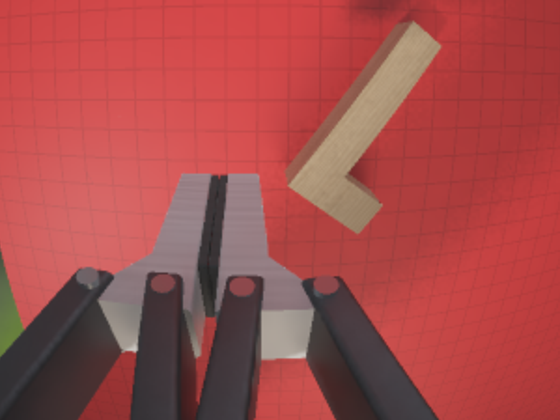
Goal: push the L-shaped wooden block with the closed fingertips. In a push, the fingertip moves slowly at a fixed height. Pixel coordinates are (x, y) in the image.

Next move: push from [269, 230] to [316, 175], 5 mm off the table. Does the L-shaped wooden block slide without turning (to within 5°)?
Yes.
